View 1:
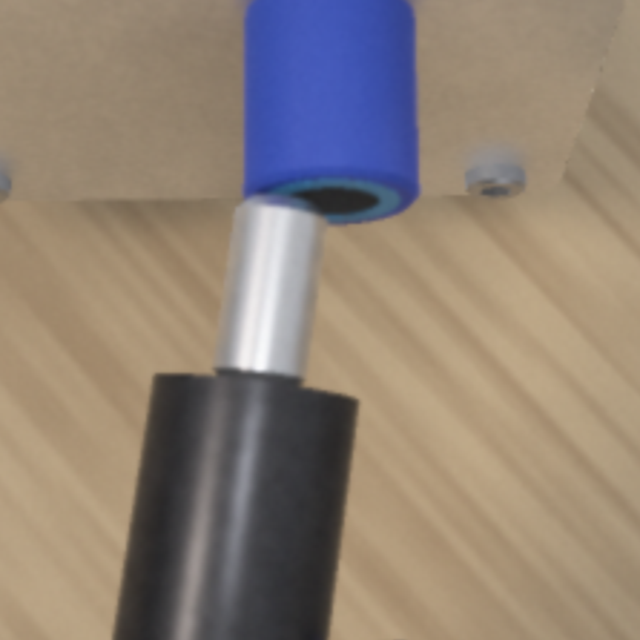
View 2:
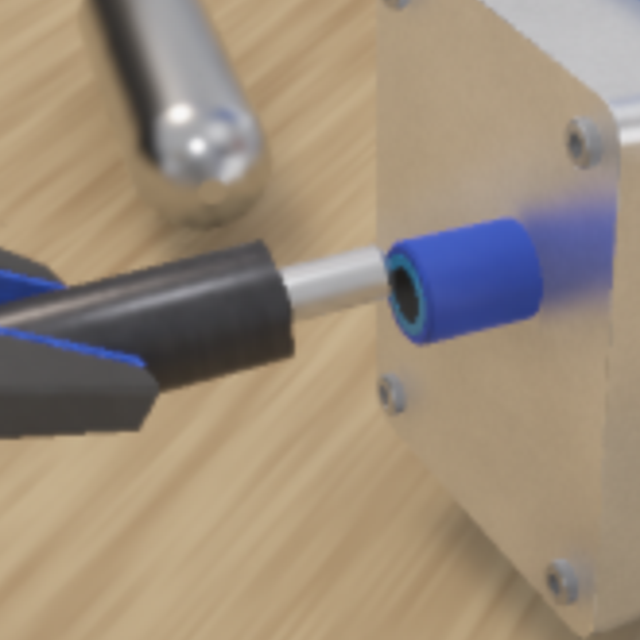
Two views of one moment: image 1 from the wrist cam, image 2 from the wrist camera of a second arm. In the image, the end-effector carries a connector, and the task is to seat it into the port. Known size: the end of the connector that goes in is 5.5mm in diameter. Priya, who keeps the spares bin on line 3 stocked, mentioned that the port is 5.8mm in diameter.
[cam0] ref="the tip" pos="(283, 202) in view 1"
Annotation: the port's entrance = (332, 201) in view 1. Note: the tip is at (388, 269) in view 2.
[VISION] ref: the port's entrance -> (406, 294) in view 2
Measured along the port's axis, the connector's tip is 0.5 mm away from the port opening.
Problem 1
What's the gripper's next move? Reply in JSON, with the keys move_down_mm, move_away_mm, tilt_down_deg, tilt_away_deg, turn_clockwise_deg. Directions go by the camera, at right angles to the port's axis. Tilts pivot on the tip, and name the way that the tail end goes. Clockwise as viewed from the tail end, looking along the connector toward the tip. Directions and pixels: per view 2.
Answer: {"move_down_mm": 2.8, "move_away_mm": -1.6, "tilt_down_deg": -2, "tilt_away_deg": -11, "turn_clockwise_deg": 0}
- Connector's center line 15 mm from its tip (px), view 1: (247, 458)
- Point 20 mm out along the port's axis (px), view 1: (334, 539)
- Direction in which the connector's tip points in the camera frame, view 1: [0.11, -0.97, 0.22]
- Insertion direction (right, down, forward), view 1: [-0.04, -0.94, 0.33]
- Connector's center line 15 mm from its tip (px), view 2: (233, 309)
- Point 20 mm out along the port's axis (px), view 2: (204, 342)
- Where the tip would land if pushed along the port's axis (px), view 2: (393, 268)
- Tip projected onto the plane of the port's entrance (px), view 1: (283, 193)

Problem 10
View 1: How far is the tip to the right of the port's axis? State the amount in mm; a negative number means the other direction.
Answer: -2.8

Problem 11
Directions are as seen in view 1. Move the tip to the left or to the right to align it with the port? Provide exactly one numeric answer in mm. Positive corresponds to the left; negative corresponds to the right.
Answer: -2.8
